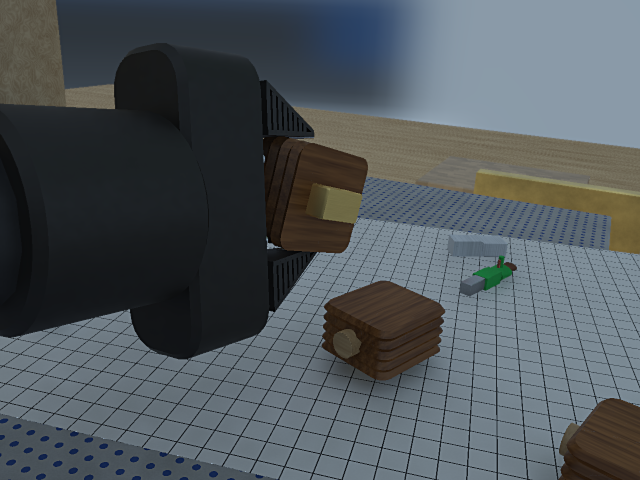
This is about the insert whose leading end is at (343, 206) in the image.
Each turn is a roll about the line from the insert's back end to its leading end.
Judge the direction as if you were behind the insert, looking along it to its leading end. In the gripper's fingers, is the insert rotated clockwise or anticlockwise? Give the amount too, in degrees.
anticlockwise, 11°
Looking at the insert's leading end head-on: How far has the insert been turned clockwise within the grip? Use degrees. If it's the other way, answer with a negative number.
11
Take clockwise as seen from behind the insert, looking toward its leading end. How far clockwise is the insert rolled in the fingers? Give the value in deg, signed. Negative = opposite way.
-11
